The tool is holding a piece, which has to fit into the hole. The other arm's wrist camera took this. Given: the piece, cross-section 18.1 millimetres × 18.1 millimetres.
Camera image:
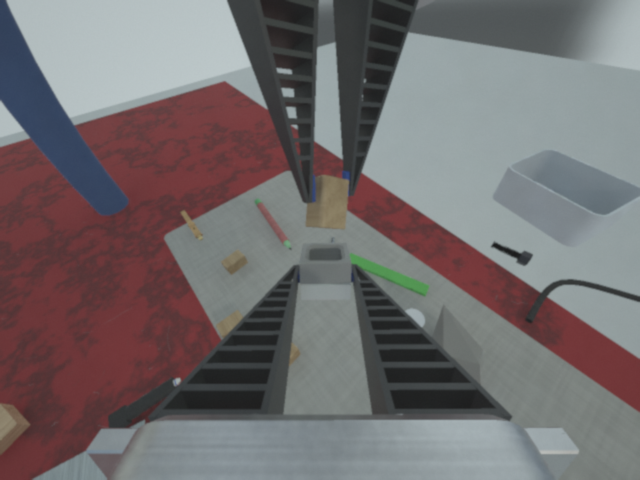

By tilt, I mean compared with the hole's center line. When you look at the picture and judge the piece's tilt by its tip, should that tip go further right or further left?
The tip should go further right.
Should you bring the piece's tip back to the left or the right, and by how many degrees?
The right, 5°
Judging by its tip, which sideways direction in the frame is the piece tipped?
Left
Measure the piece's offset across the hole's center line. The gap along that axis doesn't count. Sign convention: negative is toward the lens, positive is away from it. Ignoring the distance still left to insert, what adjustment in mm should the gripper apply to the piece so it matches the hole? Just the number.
-3
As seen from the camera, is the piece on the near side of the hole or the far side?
far
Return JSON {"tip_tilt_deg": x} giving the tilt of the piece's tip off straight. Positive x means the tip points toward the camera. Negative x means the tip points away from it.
{"tip_tilt_deg": 20}
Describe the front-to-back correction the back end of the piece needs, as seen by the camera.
Leaning toward the camera
